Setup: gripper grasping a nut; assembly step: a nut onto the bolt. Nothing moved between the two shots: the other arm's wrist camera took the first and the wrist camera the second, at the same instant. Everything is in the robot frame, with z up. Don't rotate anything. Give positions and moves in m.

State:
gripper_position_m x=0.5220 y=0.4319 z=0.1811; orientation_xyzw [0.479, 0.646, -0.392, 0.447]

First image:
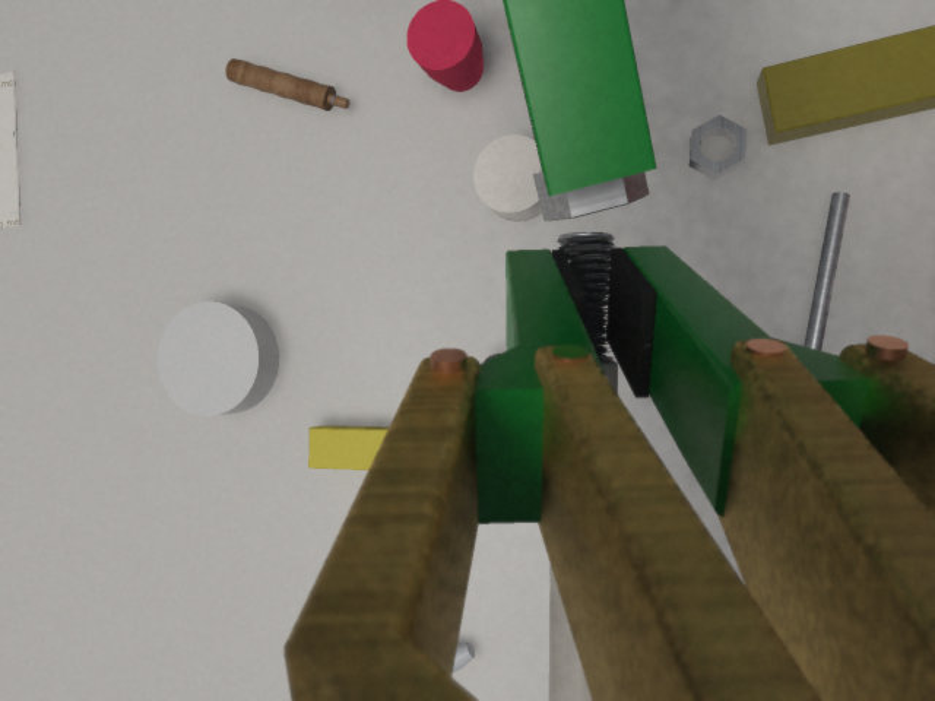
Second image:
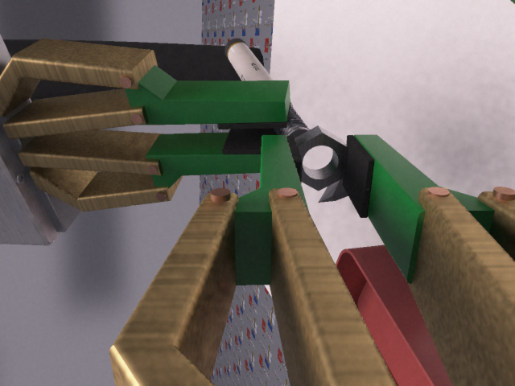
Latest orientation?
[0.479, 0.646, -0.392, 0.447]
